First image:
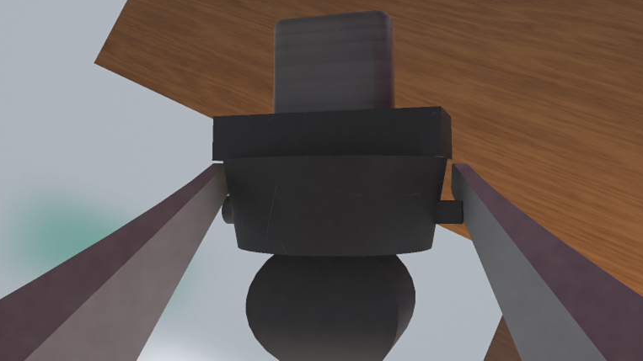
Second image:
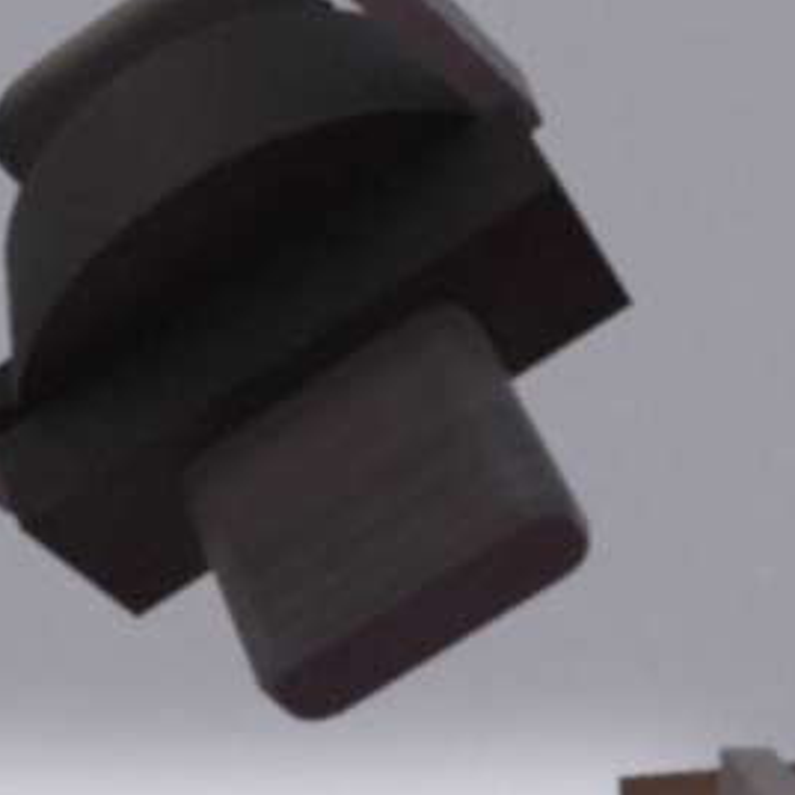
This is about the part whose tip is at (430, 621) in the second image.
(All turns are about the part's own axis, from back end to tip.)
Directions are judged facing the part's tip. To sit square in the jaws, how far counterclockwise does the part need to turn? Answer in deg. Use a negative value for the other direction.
+16

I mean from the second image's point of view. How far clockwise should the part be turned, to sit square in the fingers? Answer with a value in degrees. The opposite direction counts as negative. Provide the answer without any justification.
-16
